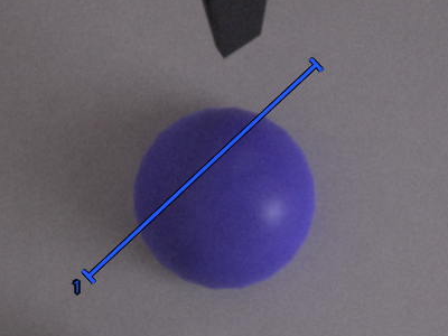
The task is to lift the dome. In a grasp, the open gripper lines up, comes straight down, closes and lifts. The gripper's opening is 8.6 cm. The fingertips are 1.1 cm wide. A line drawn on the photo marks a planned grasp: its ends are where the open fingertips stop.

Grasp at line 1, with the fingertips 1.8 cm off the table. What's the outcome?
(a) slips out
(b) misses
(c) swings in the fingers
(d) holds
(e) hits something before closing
a
